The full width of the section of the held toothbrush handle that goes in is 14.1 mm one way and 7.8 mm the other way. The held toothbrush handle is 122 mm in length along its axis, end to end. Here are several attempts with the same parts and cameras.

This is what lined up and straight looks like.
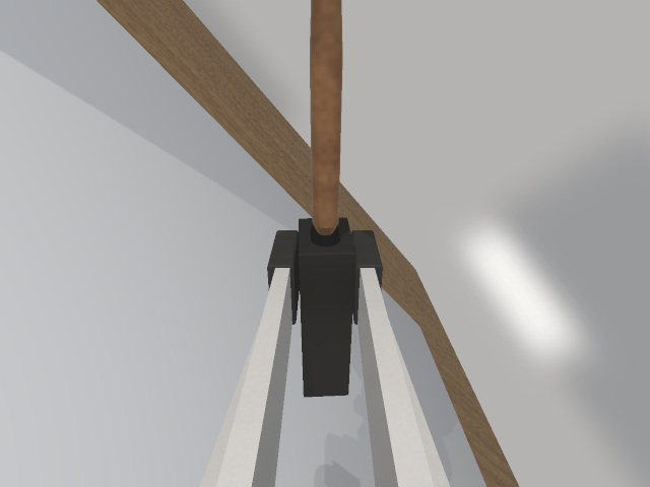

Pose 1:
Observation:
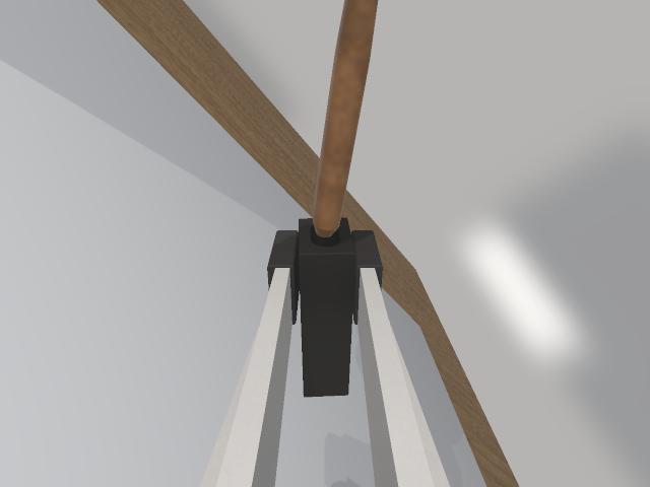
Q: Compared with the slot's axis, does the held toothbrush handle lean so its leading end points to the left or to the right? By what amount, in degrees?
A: left, 8.0°
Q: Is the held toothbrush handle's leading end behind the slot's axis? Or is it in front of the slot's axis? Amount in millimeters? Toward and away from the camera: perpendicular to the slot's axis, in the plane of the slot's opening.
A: in front, 2.7 mm

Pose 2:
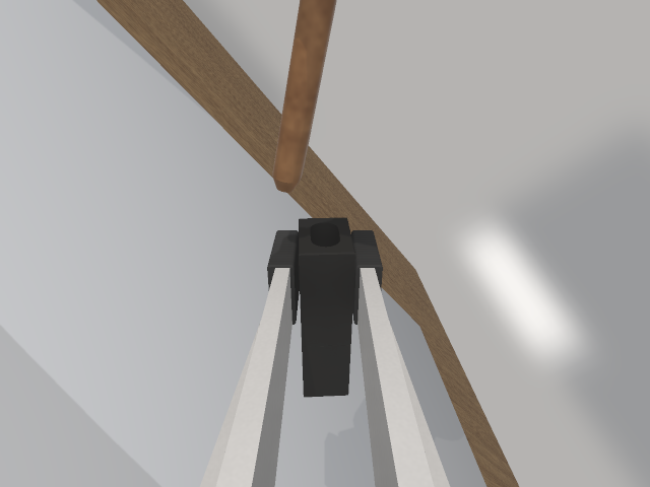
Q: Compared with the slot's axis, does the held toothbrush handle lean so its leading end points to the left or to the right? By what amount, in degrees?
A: left, 12.0°
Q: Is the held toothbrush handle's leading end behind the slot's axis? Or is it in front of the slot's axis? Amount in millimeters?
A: in front, 0.3 mm

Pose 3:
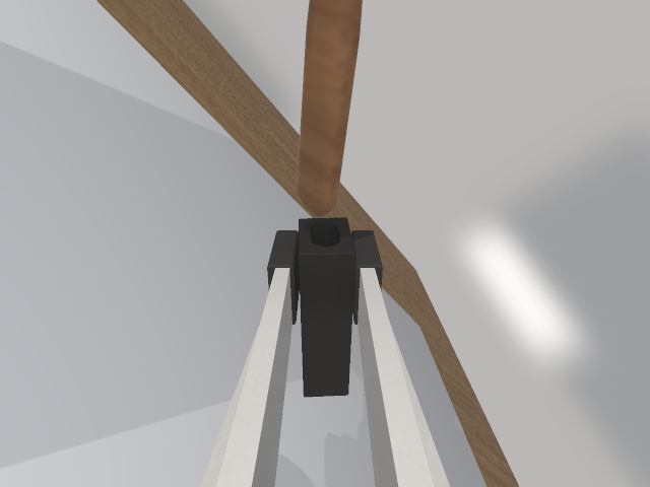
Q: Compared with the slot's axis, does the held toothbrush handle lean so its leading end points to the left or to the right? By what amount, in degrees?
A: left, 5.1°

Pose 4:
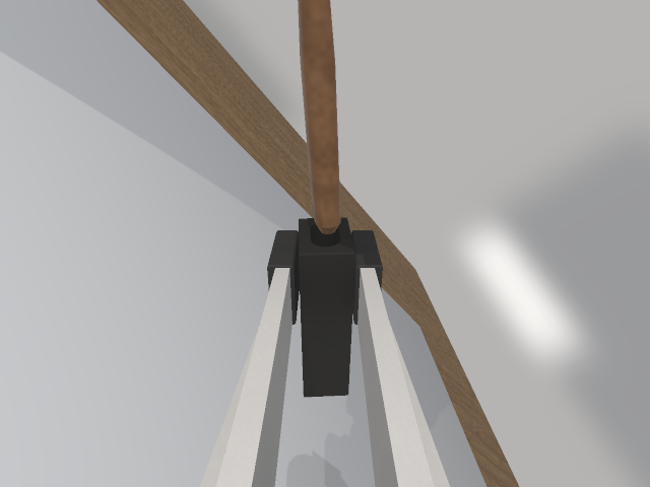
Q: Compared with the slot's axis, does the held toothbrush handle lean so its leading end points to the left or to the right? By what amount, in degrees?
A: right, 3.2°
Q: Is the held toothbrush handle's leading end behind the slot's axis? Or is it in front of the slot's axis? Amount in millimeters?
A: behind, 2.4 mm
